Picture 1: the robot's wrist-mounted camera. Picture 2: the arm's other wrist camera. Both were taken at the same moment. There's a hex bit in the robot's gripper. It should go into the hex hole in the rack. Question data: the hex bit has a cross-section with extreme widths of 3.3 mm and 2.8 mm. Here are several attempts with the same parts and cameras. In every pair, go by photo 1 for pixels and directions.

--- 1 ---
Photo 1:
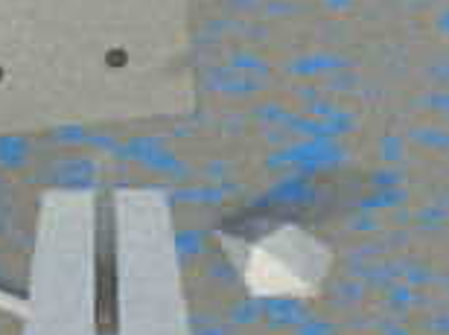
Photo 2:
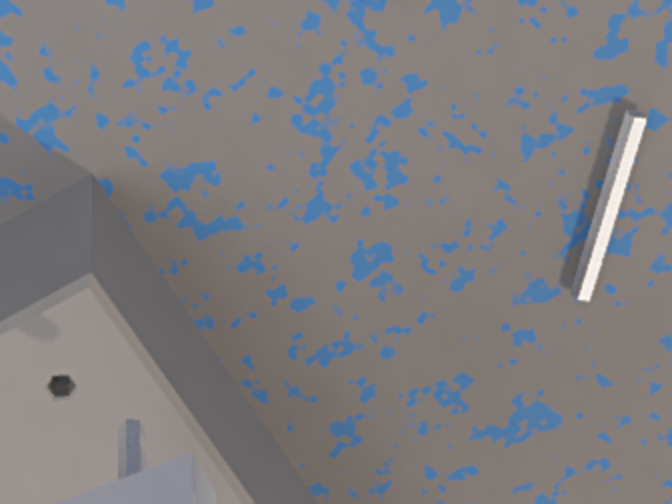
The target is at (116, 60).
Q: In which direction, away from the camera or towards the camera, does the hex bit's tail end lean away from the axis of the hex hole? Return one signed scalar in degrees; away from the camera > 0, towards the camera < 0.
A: -2.2

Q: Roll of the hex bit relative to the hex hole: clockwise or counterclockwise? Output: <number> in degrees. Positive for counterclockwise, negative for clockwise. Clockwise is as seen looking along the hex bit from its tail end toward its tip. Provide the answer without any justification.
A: -6.0

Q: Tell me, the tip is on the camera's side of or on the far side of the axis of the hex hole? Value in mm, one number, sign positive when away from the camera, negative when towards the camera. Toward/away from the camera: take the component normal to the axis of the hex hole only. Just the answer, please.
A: +8
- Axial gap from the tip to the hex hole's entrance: 10 mm

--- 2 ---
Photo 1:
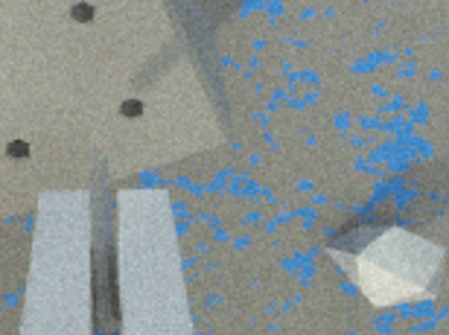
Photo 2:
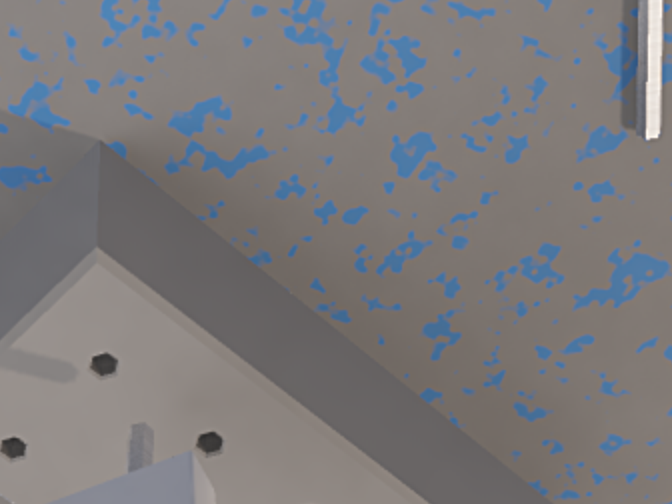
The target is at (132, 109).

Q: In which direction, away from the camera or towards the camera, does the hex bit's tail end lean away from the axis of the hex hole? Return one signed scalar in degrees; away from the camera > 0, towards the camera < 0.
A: -2.4

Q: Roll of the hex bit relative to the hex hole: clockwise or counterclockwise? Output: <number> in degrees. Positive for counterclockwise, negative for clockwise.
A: -3.8

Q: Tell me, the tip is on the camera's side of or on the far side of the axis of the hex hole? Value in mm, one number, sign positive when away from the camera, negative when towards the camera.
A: +2
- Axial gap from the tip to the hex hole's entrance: 8 mm

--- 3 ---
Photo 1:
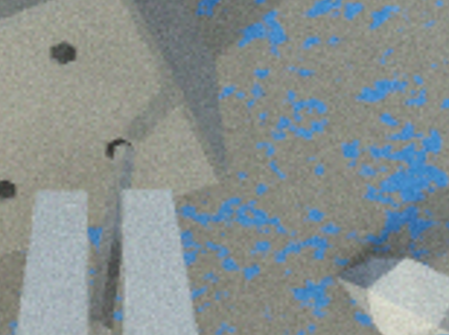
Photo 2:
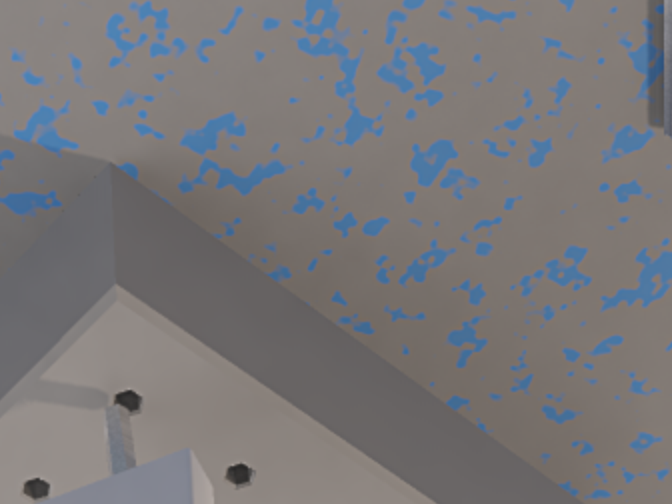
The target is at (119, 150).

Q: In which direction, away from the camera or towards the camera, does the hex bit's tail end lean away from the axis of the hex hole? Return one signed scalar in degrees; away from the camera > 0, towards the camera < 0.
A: +1.9

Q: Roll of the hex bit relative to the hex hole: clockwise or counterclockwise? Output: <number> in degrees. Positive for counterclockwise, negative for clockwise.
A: -1.1

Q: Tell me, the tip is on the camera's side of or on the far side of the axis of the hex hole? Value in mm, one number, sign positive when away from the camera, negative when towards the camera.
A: -1
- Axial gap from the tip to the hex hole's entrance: 2 mm
